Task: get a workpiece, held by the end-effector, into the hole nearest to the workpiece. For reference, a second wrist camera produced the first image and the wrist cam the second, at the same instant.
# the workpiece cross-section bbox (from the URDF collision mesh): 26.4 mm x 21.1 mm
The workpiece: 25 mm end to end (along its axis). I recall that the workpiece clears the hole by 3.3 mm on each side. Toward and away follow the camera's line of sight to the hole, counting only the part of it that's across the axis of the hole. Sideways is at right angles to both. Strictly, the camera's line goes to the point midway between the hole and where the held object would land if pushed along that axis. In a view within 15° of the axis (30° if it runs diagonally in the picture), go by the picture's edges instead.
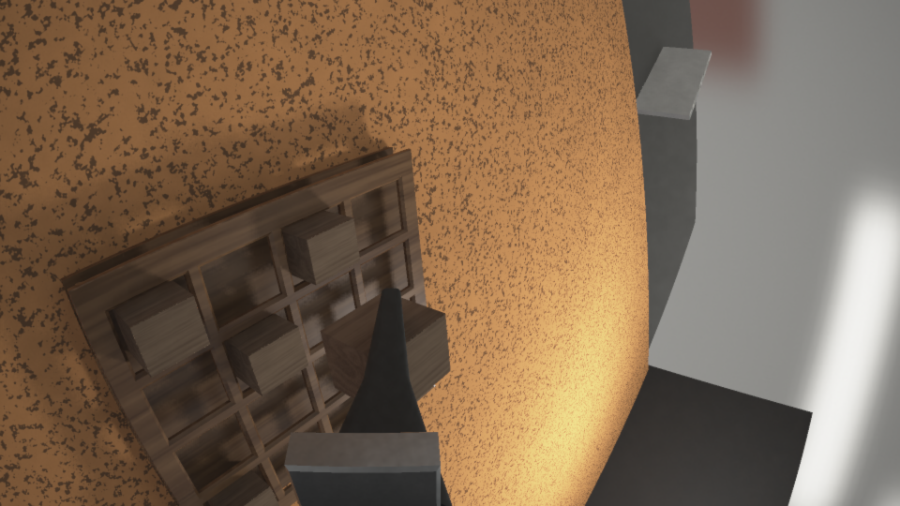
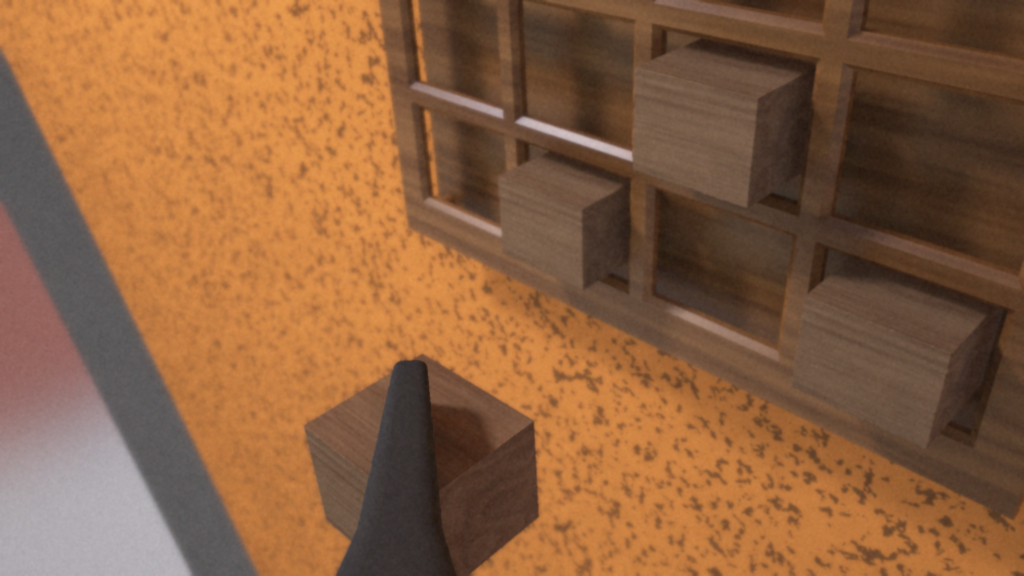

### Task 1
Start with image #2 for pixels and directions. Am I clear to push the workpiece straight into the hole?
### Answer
Yes. It's lined up and straight, so push it straight in.
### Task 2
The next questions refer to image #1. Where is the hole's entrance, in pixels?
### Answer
(245, 282)
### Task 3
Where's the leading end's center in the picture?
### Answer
(358, 339)
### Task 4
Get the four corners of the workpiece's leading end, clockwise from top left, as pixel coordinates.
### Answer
(319, 330), (383, 291), (392, 345), (334, 387)
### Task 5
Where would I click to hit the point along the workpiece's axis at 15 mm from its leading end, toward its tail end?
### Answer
(394, 355)
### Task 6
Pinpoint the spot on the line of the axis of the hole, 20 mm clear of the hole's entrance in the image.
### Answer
(271, 296)
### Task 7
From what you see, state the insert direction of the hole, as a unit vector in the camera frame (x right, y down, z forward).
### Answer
[-0.79, -0.21, 0.57]
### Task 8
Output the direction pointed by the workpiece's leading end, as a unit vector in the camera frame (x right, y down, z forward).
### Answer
[-0.79, -0.20, 0.58]
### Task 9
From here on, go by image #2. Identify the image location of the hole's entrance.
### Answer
(711, 271)
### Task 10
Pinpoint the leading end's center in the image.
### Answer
(480, 433)
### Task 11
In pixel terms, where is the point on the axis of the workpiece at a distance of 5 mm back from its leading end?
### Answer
(458, 448)
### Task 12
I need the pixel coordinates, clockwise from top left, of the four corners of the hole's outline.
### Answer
(651, 190), (789, 238), (773, 353), (647, 297)
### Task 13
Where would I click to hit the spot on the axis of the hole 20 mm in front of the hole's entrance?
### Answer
(654, 311)
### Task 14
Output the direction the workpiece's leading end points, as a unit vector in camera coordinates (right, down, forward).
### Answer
[0.70, -0.42, 0.58]
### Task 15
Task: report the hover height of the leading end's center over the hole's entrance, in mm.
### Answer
68
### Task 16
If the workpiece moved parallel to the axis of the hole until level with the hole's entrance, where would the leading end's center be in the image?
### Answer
(711, 270)
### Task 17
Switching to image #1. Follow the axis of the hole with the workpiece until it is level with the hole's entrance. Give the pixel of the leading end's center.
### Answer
(245, 282)
